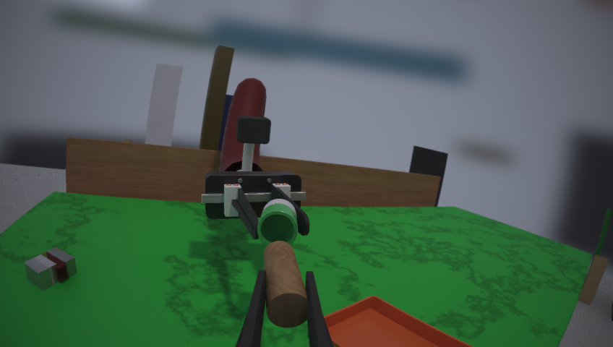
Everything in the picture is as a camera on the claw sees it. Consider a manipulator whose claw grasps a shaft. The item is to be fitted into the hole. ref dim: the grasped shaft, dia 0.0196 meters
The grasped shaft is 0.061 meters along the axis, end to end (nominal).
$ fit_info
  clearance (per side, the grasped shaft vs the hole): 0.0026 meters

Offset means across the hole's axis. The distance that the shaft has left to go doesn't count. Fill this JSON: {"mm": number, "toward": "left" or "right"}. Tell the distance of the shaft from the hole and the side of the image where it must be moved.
{"mm": 2.8, "toward": "left"}
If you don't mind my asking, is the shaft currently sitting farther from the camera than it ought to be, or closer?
farther
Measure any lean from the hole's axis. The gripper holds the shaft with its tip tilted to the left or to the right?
The tip is tilted to the left.
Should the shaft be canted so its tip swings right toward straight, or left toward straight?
Right
